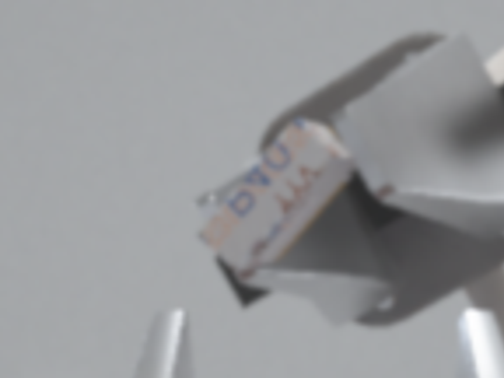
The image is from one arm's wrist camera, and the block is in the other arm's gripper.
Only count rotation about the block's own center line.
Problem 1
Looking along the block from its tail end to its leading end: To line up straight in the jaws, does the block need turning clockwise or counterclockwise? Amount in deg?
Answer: counterclockwise, 18°

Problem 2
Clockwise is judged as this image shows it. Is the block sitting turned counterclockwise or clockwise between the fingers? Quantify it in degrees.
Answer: counterclockwise, 18°

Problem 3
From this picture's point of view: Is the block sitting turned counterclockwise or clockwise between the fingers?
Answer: counterclockwise

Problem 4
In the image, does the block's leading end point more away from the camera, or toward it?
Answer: toward

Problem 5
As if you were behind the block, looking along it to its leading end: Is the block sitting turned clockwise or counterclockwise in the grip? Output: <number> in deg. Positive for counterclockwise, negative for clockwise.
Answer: -18
